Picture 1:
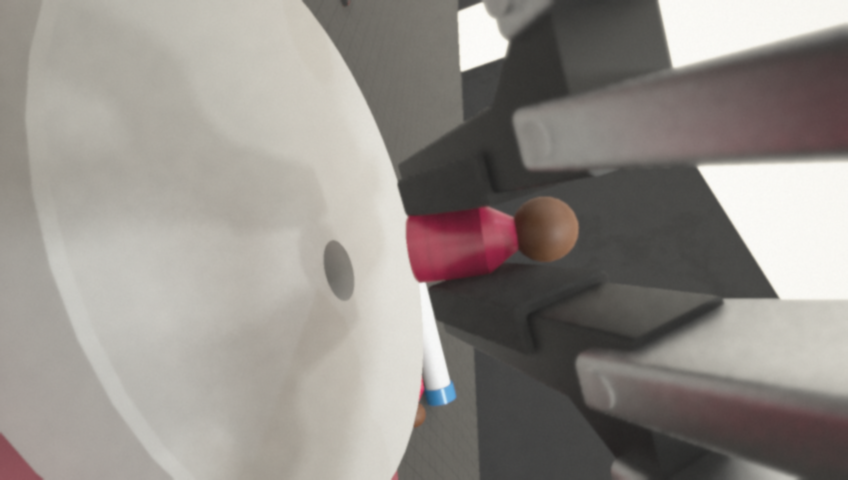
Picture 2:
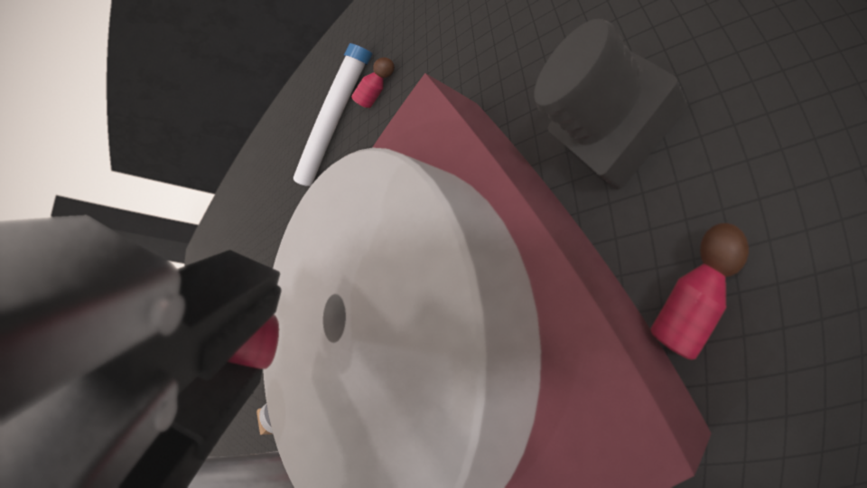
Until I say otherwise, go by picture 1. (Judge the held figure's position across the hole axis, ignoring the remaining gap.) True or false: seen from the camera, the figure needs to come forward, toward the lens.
False
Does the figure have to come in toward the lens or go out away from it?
out
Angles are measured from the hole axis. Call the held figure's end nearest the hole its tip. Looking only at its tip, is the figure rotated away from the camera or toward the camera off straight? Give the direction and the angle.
Toward the camera, 7°
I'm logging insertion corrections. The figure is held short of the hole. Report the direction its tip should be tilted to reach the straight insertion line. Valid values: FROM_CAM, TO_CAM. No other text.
FROM_CAM
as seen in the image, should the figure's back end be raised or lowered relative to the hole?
it should be raised.
